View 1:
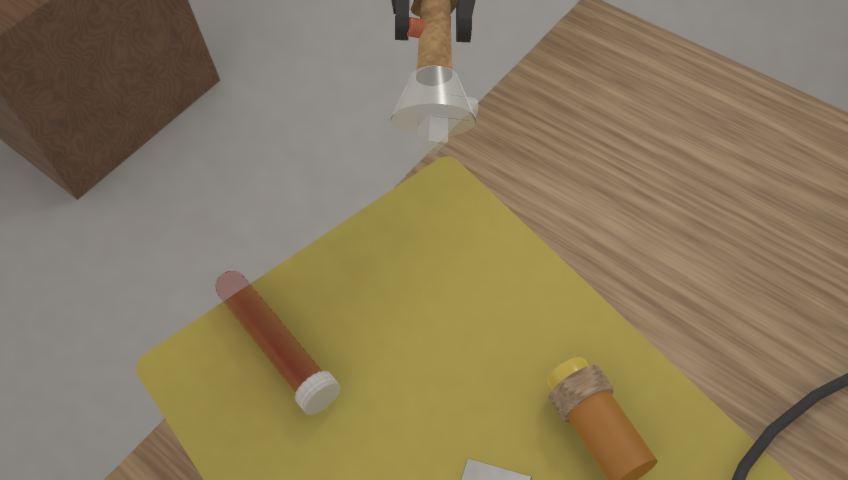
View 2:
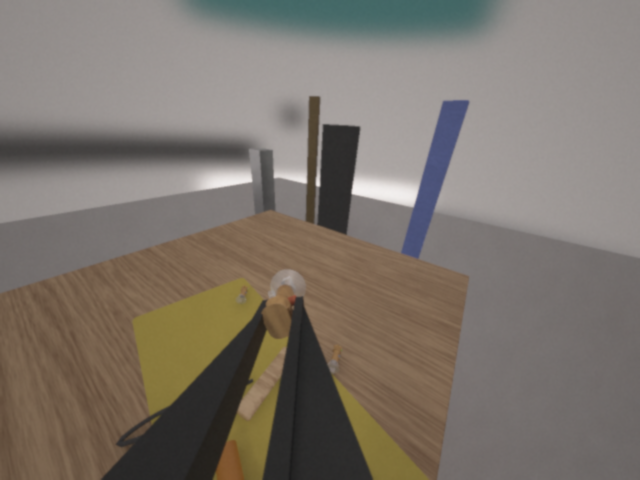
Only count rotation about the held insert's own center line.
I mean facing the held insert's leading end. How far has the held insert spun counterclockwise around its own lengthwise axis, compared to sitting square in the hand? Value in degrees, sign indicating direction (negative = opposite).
-16

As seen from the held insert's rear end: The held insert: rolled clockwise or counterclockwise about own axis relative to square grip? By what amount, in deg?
Counterclockwise, 16°

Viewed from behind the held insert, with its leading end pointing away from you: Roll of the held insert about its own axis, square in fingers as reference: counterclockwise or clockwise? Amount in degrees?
Counterclockwise, 16°

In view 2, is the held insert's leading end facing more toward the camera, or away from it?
Away
